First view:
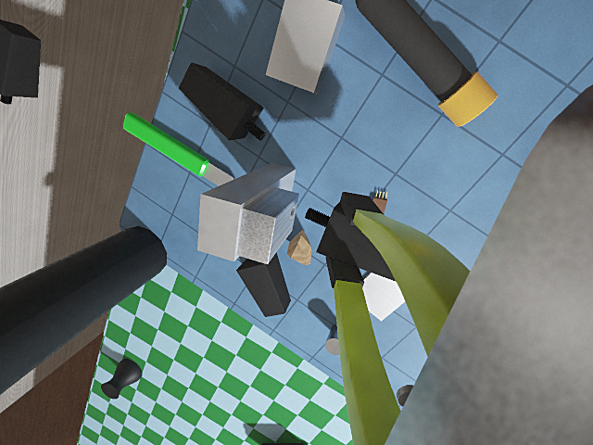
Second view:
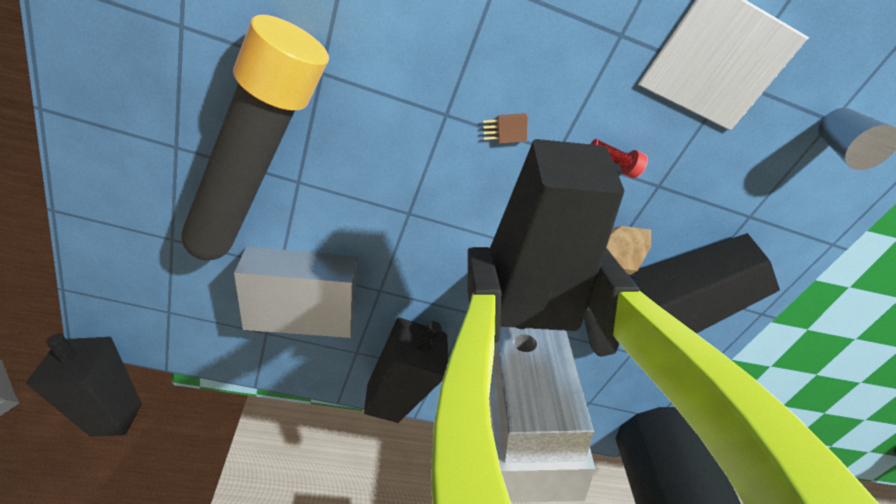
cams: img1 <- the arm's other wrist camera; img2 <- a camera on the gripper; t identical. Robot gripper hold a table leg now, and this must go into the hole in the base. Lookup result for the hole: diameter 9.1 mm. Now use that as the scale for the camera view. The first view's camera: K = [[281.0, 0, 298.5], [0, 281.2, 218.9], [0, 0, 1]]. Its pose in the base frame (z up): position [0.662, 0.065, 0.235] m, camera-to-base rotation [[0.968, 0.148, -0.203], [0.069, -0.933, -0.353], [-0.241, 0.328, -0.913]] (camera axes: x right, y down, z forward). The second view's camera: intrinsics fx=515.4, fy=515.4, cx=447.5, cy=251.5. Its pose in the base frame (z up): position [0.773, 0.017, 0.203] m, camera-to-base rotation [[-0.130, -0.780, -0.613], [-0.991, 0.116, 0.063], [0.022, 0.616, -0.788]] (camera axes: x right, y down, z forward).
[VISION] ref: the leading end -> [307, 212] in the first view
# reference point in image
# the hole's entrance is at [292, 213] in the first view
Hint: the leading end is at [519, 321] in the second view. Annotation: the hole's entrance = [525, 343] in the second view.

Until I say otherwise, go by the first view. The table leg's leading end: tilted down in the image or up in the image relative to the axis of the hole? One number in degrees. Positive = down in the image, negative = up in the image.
-9

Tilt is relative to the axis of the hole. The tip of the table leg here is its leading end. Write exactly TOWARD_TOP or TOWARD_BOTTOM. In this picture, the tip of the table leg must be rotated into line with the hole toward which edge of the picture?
TOWARD_BOTTOM

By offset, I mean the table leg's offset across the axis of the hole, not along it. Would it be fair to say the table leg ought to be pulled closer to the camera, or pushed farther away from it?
pulled

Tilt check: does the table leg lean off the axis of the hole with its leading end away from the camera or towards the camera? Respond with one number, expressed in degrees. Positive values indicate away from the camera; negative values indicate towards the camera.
4

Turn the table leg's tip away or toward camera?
toward
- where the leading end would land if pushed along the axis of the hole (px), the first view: [293, 209]
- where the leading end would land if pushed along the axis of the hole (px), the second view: [518, 338]

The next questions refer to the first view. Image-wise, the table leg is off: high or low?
High
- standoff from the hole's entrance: 9 mm
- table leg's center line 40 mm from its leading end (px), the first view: [365, 239]
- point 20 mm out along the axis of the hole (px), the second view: [529, 305]
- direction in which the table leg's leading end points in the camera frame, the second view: [-0.12, 0.70, 0.70]

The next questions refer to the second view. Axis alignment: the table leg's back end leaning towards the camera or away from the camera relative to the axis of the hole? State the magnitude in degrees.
towards, 6°

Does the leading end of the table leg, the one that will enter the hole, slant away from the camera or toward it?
away
